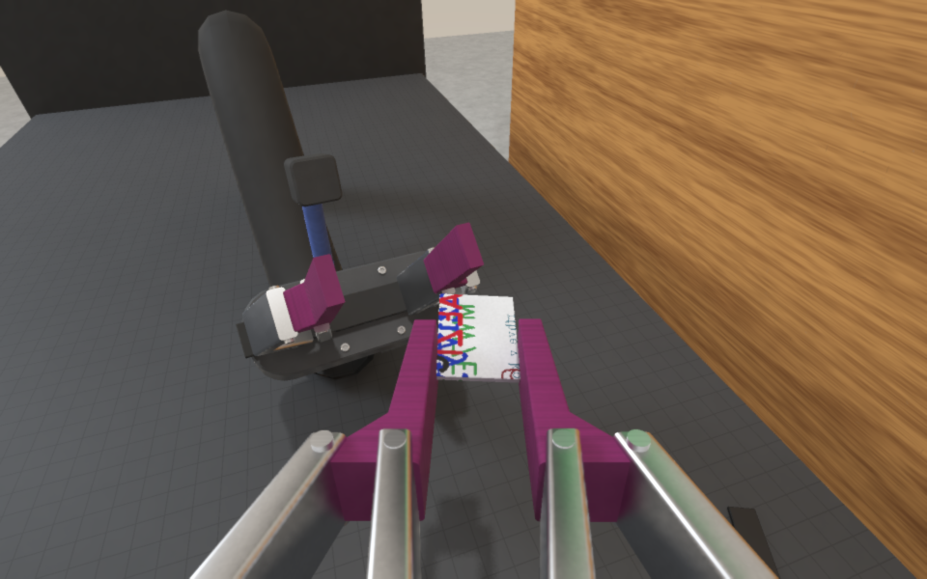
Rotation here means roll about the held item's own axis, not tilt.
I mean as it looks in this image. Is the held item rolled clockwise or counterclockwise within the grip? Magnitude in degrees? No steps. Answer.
Clockwise, 5.8°
